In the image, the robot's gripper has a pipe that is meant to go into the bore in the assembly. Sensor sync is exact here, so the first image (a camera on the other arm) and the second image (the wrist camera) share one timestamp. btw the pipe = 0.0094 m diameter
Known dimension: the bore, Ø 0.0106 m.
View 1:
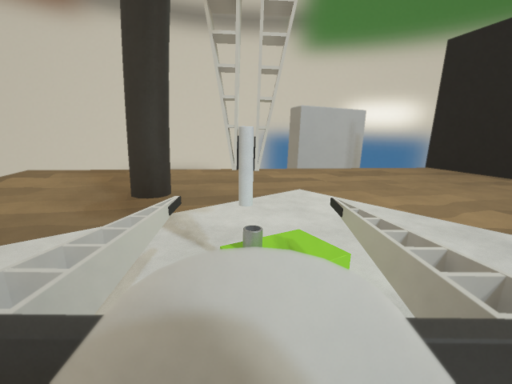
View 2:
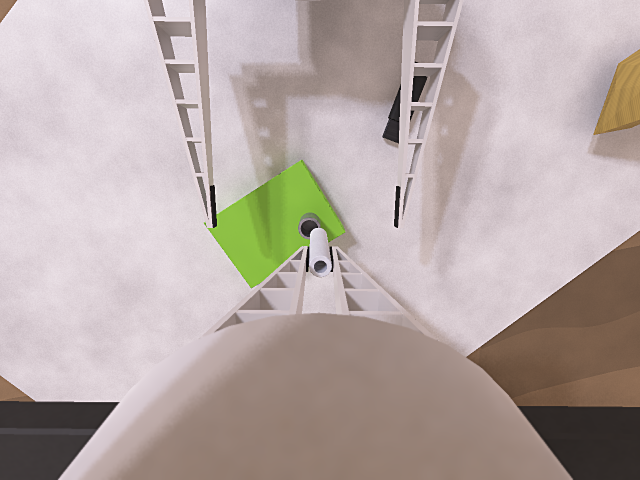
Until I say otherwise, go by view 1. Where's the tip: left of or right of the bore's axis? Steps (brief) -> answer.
Tip at [245, 204], bore at [253, 228]
Gap along the axis ≈ 16.5 mm
Pushed straight in, it lands at [245, 227]
Its miss has a component of 7.9 px left
Scale that way ≈ 1.46 px/mm
Offset = 7.9 / 1.46 = 5.4 mm
So: Left
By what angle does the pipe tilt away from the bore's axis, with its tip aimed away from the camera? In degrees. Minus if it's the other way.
0
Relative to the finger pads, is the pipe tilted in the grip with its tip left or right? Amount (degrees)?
Right, 1 degree
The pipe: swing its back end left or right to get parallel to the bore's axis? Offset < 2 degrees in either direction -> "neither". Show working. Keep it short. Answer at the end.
Tip at [245, 204]
50 mm back along its center line: [246, 128]
If it were straight, that would be at [247, 128]
The difference has a component of 1.2 px left
At about 1.59 px/mm, that's 1.2 / 1.59 = 0.8 mm
Its back end leans asin(0.8 / 50) = 1° that way, so its tip points right
So: neither
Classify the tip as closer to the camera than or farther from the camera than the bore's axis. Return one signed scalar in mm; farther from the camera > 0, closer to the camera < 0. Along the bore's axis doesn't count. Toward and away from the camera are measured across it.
0.4
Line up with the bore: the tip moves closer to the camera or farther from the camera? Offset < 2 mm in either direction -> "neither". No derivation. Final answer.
neither
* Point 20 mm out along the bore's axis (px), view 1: [253, 200]
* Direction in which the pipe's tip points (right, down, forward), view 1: [-0.02, 0.98, 0.22]
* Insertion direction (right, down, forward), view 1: [-0.03, 0.98, 0.22]
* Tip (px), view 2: [318, 235]
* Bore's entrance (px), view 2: [309, 228]
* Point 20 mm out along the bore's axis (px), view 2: [308, 237]
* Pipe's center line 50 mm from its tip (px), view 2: [320, 266]
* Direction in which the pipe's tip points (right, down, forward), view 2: [-0.02, -0.26, 0.97]
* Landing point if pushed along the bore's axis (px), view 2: [318, 229]
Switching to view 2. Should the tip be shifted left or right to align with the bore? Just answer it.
Left
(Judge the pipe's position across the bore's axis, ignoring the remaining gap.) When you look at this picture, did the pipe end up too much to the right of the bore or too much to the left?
right
